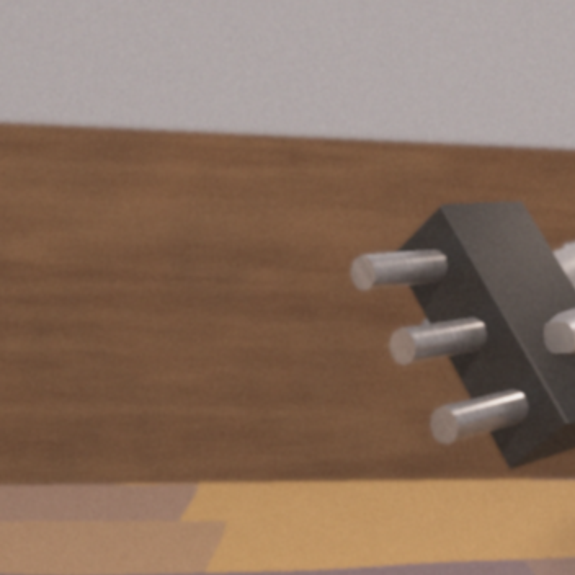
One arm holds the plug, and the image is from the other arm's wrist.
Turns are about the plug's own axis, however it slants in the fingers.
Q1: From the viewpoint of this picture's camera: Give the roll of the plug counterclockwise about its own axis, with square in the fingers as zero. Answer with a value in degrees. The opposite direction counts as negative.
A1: 32
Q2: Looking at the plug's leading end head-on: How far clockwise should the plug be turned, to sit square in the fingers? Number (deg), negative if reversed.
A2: 32
